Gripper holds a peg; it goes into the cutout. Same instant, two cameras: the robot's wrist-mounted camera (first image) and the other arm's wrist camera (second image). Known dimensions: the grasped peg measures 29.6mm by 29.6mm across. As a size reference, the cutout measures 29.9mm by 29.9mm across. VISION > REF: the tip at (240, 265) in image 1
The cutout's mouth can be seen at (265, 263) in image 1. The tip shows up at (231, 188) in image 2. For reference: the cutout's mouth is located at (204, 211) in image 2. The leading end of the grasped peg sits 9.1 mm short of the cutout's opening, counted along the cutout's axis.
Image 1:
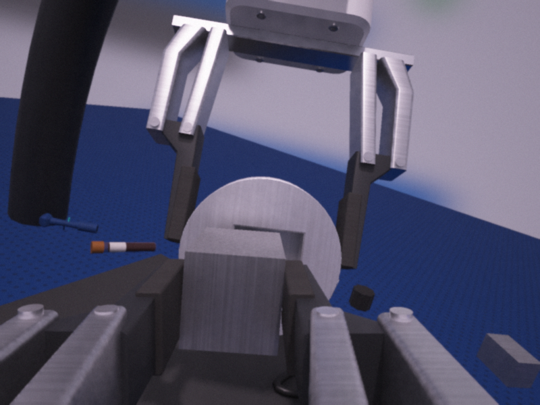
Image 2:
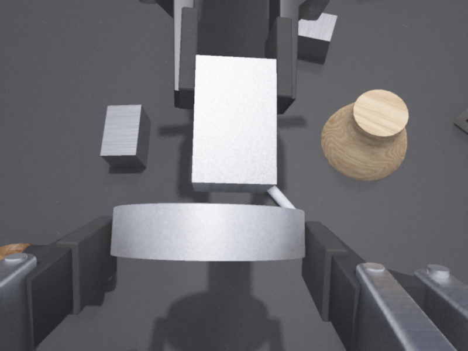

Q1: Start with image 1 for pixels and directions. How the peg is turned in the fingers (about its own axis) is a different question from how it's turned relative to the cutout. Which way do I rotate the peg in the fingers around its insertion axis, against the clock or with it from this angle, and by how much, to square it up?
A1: Against the clock, 4°
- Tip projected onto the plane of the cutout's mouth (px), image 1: (241, 260)
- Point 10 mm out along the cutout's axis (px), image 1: (265, 269)
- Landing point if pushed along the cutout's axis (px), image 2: (231, 211)
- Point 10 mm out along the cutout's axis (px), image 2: (205, 185)
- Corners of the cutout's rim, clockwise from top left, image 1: (234, 225), (304, 233), (295, 301), (226, 293)
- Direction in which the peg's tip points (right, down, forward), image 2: [-0.02, 0.99, -0.16]
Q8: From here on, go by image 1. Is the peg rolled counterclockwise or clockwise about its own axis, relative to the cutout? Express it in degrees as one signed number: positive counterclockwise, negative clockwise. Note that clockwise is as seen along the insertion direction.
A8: +2
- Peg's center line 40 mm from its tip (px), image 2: (233, 90)
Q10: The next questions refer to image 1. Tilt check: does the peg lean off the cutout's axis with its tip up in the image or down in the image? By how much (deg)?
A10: 0°
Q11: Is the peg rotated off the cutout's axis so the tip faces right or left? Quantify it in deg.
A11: 0°
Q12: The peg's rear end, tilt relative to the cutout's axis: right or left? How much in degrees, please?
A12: 0°
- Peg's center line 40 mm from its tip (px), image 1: (233, 296)
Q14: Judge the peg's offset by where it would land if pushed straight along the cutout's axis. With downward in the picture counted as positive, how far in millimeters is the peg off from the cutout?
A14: -1.5 mm
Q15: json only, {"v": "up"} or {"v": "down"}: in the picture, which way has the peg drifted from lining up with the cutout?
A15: {"v": "up"}
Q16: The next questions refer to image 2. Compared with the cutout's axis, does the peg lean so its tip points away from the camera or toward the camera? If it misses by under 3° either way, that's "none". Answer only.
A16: none
